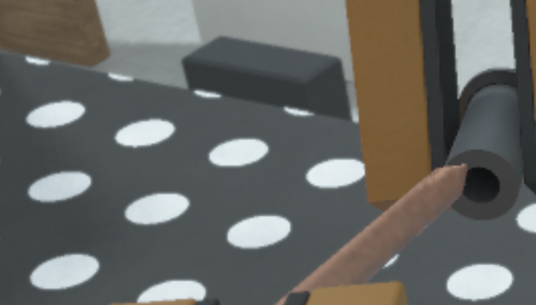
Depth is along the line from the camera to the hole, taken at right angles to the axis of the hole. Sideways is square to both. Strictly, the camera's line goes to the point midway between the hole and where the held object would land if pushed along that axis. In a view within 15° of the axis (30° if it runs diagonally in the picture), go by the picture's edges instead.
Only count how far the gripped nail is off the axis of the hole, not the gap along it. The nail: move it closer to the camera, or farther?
Farther
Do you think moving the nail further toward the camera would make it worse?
Yes
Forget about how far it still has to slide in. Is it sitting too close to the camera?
Yes
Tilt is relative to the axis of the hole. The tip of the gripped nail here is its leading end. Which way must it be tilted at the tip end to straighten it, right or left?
left
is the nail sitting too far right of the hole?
no
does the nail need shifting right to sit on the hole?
yes
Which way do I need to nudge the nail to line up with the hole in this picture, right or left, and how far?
Right, 2.4 mm
